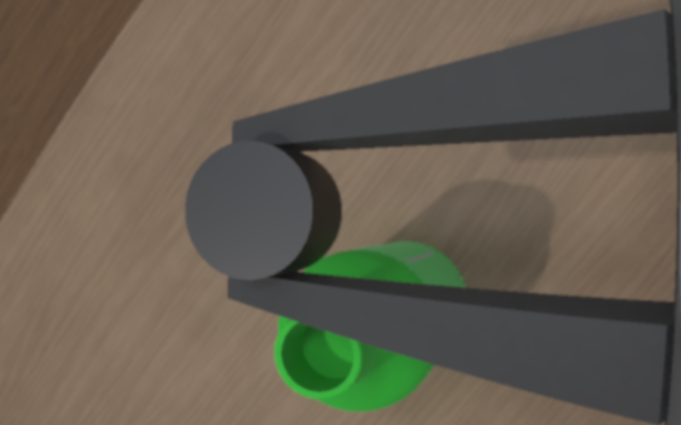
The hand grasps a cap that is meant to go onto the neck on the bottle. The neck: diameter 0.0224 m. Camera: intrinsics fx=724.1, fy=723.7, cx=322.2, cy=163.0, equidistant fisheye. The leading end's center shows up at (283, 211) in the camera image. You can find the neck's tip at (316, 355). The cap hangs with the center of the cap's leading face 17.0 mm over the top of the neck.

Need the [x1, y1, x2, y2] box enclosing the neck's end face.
[275, 312, 359, 398]
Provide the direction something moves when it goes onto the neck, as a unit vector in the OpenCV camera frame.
[0.30, 0.07, 0.95]
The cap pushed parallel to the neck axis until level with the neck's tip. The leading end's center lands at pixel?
(308, 212)
